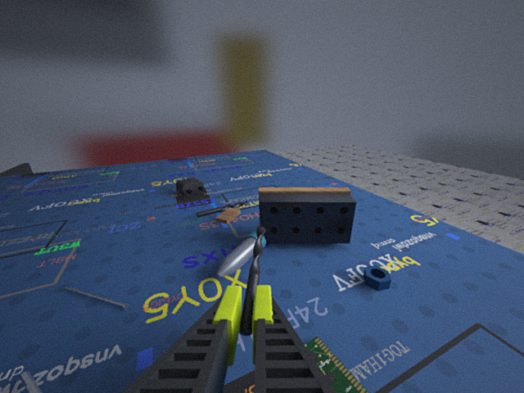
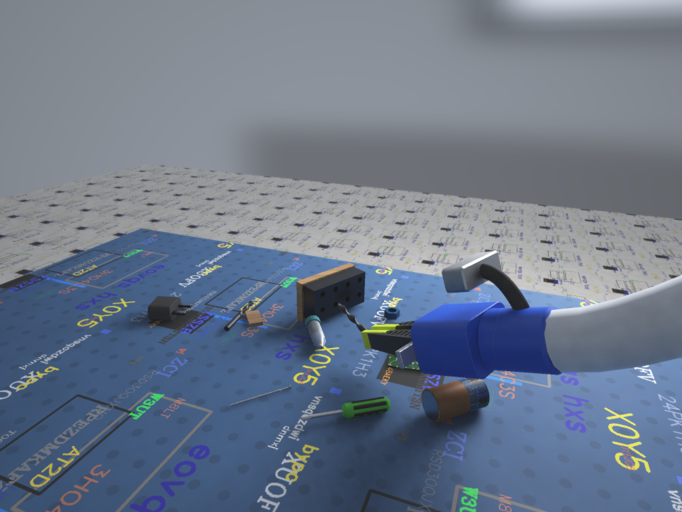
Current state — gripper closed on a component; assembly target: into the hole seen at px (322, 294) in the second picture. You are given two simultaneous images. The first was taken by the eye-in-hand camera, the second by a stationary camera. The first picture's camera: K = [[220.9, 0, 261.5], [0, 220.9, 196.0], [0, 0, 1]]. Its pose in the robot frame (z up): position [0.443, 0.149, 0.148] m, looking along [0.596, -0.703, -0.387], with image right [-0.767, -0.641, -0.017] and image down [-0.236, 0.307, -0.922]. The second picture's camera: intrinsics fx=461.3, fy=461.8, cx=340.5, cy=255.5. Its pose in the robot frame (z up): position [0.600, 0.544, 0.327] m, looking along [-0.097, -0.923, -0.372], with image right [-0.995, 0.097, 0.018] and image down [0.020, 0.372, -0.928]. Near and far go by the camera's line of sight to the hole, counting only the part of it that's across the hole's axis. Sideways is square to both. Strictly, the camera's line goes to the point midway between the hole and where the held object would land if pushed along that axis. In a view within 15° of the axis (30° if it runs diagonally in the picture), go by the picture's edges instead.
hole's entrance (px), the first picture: [273, 210]
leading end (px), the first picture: [261, 228]
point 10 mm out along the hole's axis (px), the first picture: [273, 214]
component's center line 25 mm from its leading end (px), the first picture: [257, 252]
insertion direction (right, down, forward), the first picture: [0.04, -0.39, 0.92]
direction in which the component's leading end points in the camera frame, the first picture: [0.11, -0.62, 0.77]
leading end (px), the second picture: [339, 304]
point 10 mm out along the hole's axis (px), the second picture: [327, 296]
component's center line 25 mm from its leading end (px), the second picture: [351, 317]
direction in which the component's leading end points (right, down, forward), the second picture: [-0.59, -0.54, 0.59]
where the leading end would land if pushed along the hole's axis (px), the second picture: [316, 293]
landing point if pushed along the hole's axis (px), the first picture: [263, 205]

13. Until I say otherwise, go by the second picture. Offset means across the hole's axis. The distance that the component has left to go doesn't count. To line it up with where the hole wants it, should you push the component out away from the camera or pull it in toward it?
Push out

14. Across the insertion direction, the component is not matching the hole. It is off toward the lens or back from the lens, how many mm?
Toward the lens, 11.5 mm.

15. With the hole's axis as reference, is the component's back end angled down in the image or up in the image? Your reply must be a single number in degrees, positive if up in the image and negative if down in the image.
-15.2

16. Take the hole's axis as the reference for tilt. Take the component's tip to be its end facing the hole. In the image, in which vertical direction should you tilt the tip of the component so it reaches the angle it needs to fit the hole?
Down
